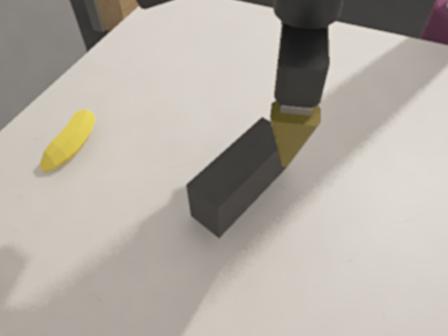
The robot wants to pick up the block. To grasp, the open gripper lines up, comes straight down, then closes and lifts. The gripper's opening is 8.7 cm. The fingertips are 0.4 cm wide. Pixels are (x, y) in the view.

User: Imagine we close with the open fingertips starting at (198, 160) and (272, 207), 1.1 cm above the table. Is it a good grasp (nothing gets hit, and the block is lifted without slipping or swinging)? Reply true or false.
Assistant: true
